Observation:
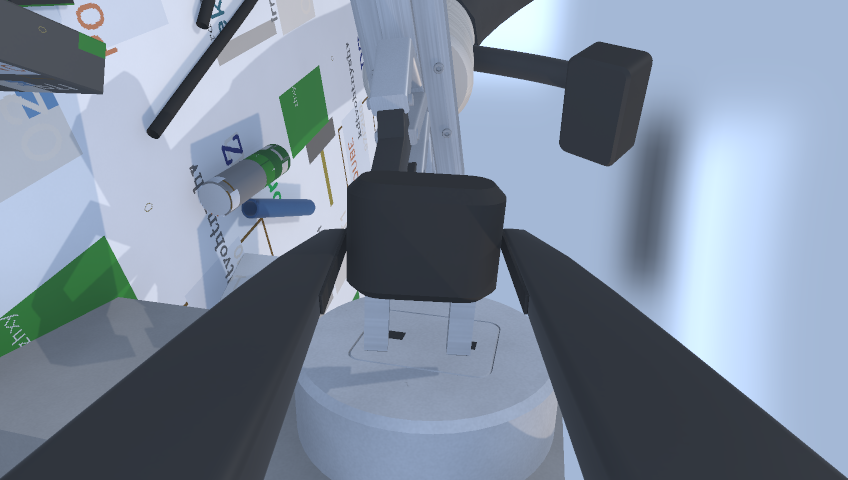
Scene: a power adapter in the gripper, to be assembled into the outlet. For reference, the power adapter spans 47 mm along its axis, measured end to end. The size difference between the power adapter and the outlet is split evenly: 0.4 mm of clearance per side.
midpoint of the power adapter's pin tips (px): (417, 350)
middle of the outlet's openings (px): (428, 339)
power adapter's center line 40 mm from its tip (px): (425, 208)
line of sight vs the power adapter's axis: 57°
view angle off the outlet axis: 61°
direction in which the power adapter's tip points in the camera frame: [-0.06, 0.93, 0.35]
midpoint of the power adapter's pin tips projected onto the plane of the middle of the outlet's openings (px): (416, 367)
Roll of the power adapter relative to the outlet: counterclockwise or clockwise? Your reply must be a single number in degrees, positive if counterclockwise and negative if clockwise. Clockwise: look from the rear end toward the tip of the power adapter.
13
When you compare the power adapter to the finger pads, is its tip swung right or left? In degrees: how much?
left, 3°
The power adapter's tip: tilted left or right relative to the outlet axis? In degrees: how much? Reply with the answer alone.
left, 2°
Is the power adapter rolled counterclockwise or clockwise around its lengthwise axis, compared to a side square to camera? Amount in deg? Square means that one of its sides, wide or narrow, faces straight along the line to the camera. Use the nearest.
counterclockwise, 1°
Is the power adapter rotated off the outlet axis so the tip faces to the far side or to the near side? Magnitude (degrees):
far side, 2°
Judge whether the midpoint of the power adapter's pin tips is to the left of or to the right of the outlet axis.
left
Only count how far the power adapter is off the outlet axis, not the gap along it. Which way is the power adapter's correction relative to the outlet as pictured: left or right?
Right
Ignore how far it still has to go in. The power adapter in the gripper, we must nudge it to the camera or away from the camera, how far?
Away from the camera, 15.3 mm.
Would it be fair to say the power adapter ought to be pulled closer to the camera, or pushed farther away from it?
pushed
